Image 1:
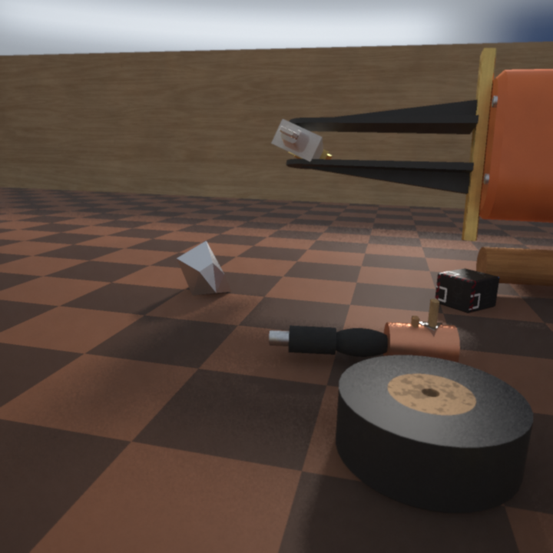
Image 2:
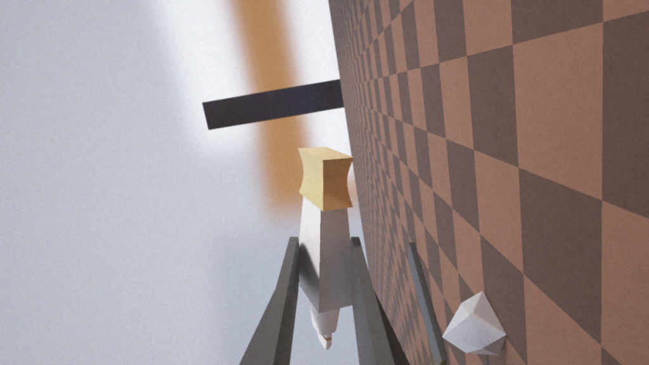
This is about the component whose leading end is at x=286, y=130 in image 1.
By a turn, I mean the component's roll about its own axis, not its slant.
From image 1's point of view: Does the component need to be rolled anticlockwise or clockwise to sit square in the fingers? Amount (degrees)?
Anticlockwise, 23°

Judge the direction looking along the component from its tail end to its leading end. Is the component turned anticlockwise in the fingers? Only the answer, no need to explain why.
Yes
